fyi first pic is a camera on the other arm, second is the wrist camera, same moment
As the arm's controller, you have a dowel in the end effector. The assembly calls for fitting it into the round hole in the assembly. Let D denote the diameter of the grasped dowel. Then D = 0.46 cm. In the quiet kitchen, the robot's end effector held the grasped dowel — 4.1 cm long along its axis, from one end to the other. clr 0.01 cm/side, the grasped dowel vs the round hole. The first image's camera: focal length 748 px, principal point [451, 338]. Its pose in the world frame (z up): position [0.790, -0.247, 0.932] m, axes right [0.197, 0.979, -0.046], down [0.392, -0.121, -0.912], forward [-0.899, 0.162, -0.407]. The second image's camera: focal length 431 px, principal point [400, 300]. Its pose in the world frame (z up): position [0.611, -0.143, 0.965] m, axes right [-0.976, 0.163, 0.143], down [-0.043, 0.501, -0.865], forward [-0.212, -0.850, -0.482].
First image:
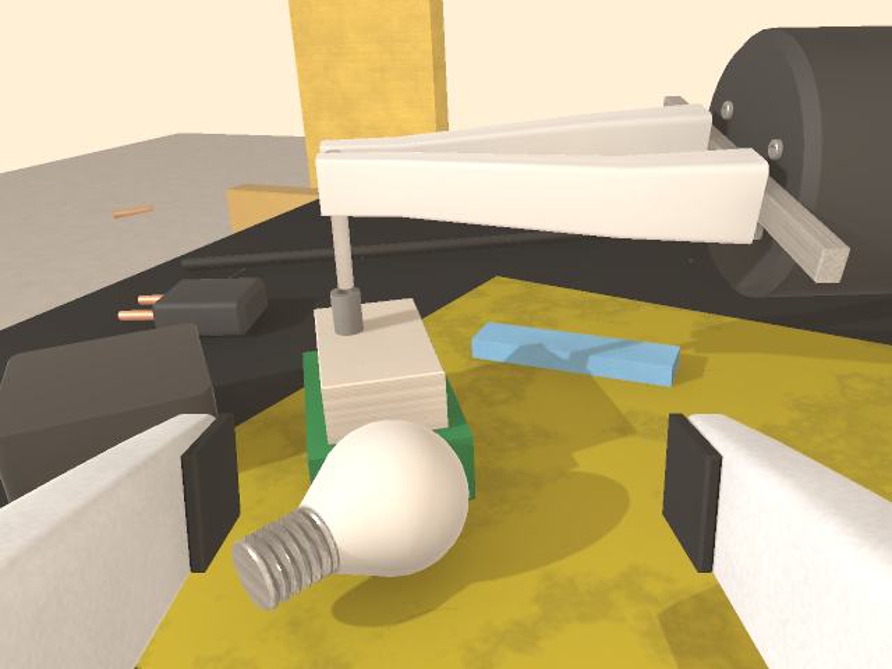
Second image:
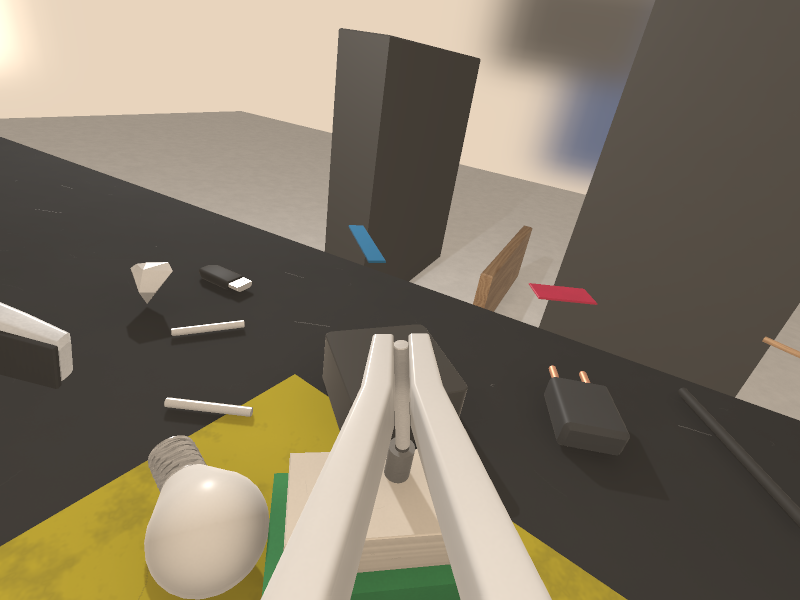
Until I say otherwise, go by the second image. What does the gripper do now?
Swing the dowel's top 9° right and 3° away from the camera, pivoting on its tip. Then push it straight in.
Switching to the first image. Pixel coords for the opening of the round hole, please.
[344, 291]
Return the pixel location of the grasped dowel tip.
[346, 286]
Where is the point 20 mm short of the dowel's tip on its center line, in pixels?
[340, 224]
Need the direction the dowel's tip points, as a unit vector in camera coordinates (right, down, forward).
[0.01, 0.84, 0.54]
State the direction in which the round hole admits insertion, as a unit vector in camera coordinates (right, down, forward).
[0.05, 0.91, 0.41]
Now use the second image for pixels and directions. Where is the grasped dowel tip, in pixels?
[402, 444]
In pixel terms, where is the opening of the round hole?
[402, 446]
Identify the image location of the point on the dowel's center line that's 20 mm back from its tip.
[402, 399]
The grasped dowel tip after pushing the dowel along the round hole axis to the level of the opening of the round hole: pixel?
[402, 448]
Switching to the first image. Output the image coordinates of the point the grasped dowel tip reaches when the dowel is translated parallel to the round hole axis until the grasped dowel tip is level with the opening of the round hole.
[346, 291]
